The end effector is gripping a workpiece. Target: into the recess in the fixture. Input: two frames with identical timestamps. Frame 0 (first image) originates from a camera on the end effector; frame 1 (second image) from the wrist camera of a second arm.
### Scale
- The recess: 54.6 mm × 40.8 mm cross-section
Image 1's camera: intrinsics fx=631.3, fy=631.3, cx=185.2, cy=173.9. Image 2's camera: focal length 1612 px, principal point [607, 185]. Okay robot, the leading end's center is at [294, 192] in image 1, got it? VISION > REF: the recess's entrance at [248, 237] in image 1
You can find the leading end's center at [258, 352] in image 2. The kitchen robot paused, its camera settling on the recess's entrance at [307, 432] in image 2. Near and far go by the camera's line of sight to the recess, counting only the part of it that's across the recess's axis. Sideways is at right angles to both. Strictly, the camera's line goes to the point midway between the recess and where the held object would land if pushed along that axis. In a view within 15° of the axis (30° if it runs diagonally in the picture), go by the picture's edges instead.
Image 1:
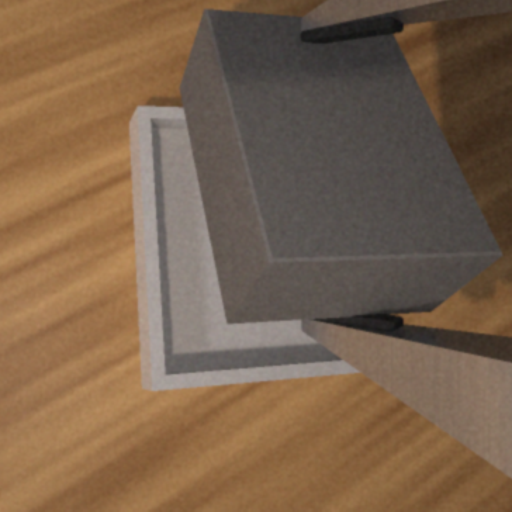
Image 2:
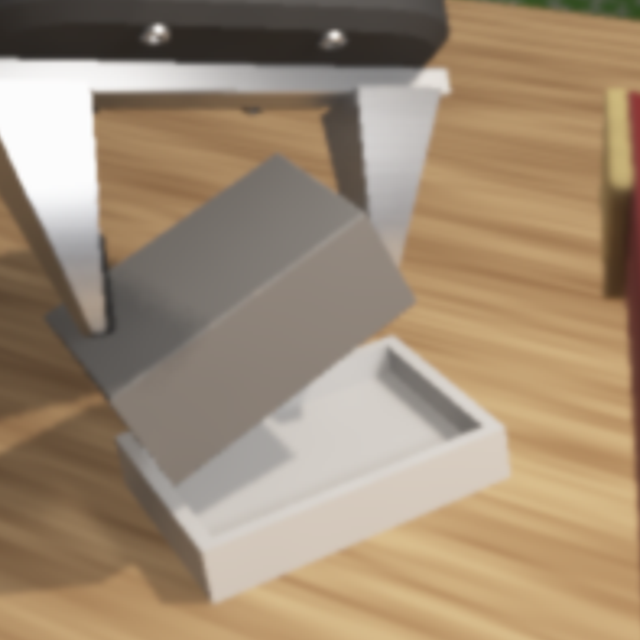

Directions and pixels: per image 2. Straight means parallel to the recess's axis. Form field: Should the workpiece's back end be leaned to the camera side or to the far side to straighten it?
The back end should be leaned 6° to the far side.
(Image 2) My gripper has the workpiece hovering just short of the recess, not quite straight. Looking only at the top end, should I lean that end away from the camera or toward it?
Away from the camera.
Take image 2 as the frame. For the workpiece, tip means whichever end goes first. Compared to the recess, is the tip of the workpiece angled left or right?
Right.
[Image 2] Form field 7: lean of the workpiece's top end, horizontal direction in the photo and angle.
Left, 19°
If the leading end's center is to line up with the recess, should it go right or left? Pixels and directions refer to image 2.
right
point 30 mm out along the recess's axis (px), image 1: [307, 207]
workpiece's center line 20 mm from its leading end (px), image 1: [336, 126]
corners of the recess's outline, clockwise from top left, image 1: [150, 118], [317, 122], [348, 359], [165, 374]
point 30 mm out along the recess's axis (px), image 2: [284, 293]
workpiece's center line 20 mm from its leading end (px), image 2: [205, 273]
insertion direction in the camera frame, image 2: [0.07, 0.91, 0.41]
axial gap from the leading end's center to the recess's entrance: 18 mm
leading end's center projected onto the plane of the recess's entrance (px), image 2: [272, 434]
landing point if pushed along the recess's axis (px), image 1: [261, 212]
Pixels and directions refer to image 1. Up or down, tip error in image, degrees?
Down 18°
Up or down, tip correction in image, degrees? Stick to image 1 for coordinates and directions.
Up 18°
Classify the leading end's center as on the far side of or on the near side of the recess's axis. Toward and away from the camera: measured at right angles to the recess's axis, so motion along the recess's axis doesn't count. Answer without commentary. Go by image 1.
far side
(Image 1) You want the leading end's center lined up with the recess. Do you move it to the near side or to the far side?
near side
